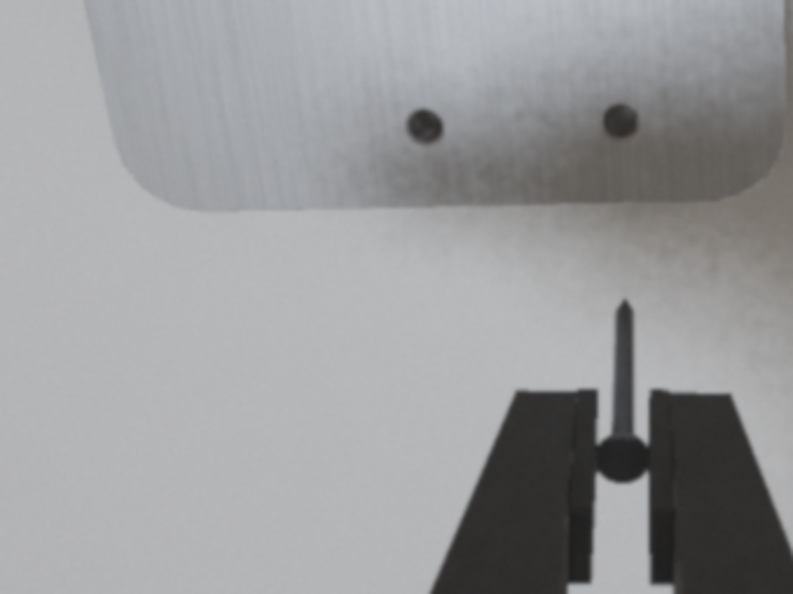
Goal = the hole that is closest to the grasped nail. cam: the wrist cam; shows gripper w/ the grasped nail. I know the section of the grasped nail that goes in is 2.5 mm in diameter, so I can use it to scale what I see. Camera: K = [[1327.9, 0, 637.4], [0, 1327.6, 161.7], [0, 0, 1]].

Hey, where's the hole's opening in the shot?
(620, 122)
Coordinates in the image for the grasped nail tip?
(624, 299)
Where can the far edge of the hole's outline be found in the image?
(616, 138)
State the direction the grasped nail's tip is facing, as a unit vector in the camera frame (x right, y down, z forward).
[0.00, -0.38, 0.93]
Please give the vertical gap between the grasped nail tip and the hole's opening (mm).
40.4
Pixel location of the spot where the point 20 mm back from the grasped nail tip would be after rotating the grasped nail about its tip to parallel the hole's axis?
(609, 386)
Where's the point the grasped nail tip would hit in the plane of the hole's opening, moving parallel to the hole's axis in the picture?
(647, 173)
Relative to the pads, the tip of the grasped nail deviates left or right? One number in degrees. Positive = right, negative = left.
0
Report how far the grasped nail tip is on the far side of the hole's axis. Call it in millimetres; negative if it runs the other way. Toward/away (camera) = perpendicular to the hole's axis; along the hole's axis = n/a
7.0
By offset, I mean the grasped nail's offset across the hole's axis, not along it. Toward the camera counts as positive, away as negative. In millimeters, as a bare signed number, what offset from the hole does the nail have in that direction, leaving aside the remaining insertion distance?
-7.0
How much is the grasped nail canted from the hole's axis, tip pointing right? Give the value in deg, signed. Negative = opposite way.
-4
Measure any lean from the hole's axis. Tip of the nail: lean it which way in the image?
Right
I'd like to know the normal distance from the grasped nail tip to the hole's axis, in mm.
9.0
